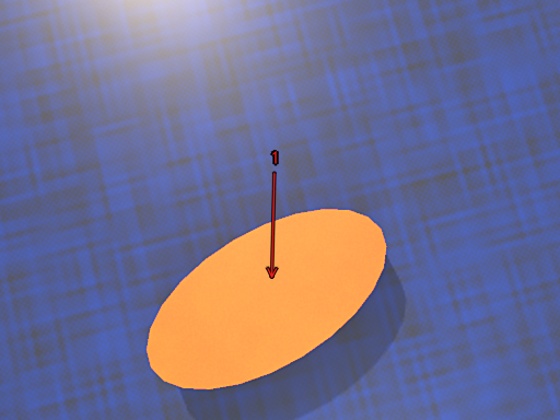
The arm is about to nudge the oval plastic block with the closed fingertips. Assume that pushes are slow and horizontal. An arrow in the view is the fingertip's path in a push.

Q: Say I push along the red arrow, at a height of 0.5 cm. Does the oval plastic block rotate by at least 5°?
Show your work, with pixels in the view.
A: The push goes from (274, 172) to (271, 276).
In the view, it goes mostly down.
The center of mass is at (270, 297).
The push's line passes through the center of mass.
Pushing down, through the center of mass, slides it with almost no turn.
Answer: No
